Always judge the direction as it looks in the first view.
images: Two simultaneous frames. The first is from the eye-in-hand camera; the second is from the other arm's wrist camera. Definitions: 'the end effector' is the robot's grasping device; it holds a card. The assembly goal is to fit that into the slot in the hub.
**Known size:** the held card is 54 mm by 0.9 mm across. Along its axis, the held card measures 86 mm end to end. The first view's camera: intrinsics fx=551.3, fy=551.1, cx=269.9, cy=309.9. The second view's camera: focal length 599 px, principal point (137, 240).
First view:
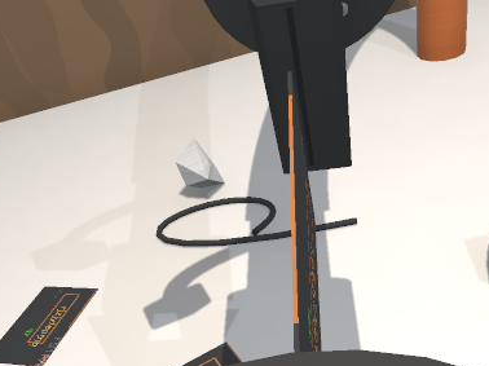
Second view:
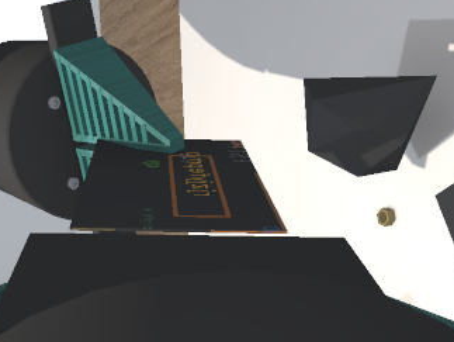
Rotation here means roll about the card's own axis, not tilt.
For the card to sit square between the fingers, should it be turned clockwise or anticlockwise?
Clockwise
